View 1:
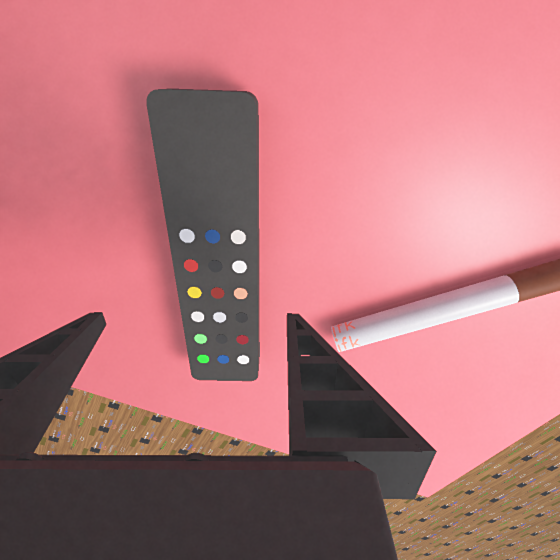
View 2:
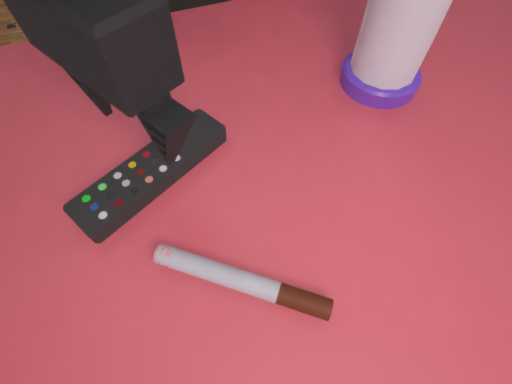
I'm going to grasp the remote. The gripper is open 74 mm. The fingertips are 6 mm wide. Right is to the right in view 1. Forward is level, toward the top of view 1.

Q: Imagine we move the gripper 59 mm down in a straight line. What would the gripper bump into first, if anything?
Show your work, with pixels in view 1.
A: Path of the gripper's tip: [195, 318] to [219, 253]
Height above the table: 53 mm to -6 mm
After 54 mm, a finger hits the table at [291, 252].
Answer: The table
